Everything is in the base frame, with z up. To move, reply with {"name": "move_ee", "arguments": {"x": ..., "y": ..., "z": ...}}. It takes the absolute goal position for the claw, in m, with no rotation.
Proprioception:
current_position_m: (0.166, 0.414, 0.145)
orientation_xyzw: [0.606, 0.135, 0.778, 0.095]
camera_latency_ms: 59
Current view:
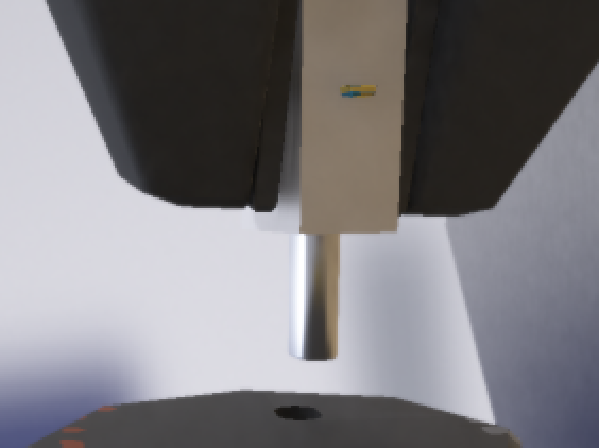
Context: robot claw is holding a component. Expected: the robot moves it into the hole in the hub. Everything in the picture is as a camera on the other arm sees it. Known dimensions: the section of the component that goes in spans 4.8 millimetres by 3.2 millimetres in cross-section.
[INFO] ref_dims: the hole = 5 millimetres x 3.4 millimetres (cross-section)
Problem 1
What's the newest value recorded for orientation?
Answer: [0.606, 0.135, 0.778, 0.095]
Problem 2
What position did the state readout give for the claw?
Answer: (0.166, 0.414, 0.145)
